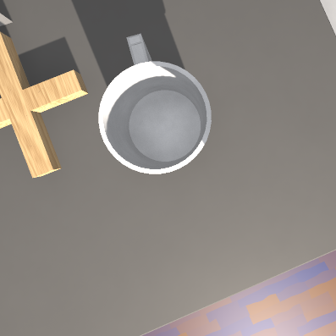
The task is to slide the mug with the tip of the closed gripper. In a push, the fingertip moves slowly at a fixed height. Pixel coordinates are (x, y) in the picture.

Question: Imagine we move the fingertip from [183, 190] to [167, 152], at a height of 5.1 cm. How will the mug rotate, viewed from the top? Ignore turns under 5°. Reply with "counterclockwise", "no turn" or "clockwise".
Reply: no turn
